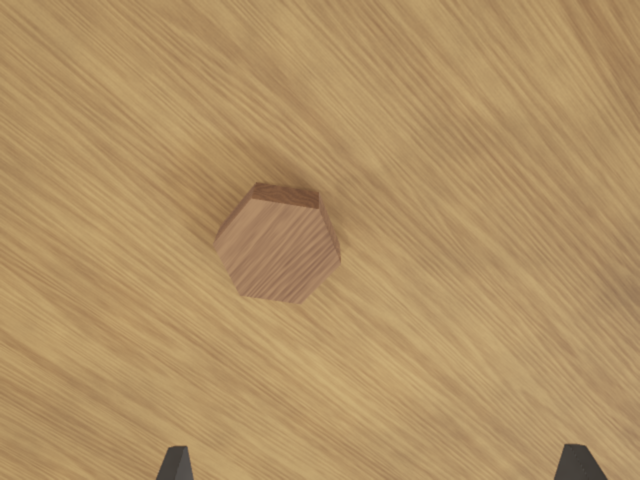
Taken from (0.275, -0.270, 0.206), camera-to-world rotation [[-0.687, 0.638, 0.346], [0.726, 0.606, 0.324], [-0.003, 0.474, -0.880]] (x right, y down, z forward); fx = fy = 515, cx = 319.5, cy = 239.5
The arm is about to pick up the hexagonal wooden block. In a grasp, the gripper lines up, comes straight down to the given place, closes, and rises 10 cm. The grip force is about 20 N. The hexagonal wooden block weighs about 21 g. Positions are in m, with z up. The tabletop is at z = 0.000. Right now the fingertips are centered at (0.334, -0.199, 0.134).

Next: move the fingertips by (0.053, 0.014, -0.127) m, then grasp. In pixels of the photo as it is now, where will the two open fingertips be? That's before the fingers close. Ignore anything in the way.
(206, 301) and (368, 300)

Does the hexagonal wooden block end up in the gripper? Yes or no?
No

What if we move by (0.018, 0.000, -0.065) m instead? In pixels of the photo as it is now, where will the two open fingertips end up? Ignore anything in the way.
(203, 322) and (433, 321)

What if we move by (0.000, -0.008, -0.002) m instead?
(163, 438) and (531, 436)

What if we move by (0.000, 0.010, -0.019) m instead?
(240, 418) and (550, 416)

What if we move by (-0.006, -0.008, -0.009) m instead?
(187, 398) and (542, 396)

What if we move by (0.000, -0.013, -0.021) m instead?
(166, 363) and (490, 362)

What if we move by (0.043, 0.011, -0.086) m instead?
(196, 342) and (390, 341)
